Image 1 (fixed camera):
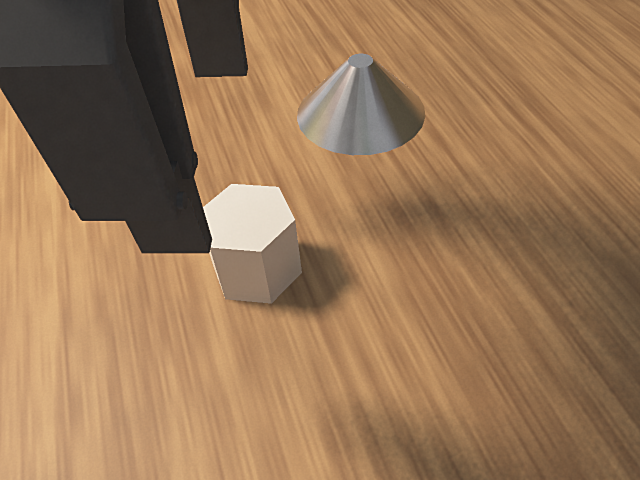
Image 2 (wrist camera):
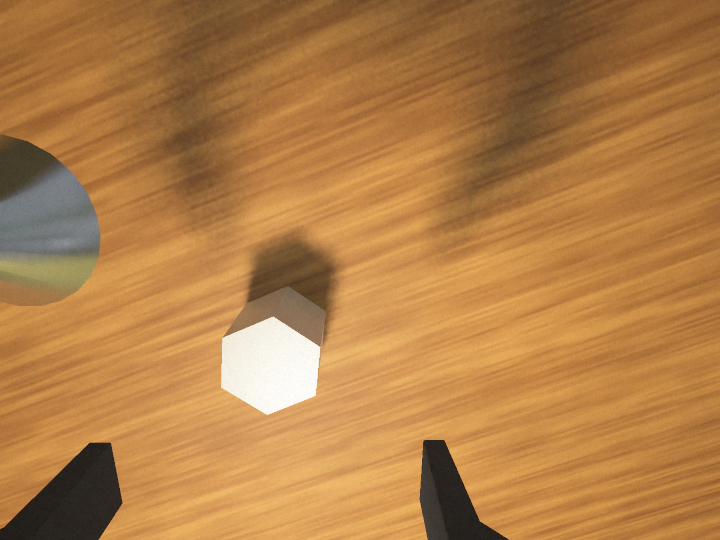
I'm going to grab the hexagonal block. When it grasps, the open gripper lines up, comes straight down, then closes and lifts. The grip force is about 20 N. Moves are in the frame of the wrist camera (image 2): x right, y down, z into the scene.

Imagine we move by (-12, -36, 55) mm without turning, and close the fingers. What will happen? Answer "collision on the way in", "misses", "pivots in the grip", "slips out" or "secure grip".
secure grip
